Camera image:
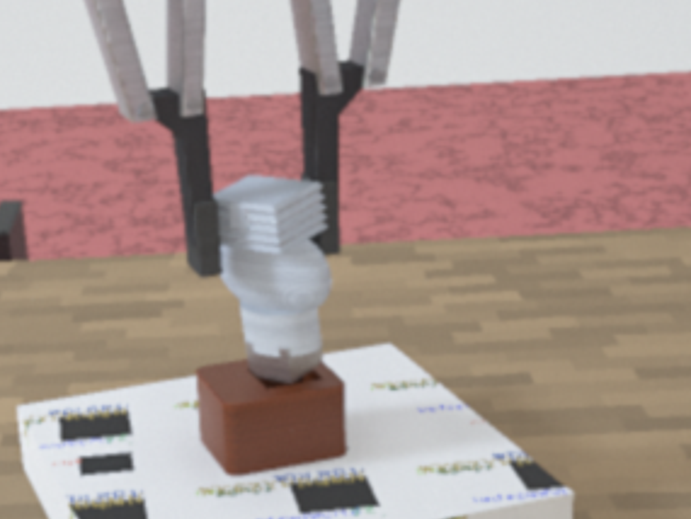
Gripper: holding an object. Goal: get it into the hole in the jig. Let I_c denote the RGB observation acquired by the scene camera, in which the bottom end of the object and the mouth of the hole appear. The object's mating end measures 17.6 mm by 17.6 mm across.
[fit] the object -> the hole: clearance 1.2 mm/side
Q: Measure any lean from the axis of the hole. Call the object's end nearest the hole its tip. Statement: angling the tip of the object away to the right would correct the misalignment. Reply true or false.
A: false
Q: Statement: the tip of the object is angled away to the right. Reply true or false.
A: true
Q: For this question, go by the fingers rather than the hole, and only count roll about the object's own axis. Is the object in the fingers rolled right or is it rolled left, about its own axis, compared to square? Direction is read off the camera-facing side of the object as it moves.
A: Right
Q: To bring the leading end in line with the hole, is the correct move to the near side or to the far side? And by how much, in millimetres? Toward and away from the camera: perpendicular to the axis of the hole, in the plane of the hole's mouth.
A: 3.2 mm to the far side
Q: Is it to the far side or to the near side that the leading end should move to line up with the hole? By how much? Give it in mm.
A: 3.2 mm to the far side
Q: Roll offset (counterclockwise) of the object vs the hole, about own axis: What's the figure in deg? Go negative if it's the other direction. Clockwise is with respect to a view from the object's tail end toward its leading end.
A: 32
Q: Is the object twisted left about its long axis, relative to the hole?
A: No
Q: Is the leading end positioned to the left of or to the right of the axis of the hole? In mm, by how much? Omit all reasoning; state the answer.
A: 0.9 mm right
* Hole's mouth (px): (284, 373)
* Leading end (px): (287, 370)
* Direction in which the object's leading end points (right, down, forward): [0.16, 0.87, 0.47]
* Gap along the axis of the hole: 2.3 mm
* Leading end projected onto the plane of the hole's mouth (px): (287, 377)
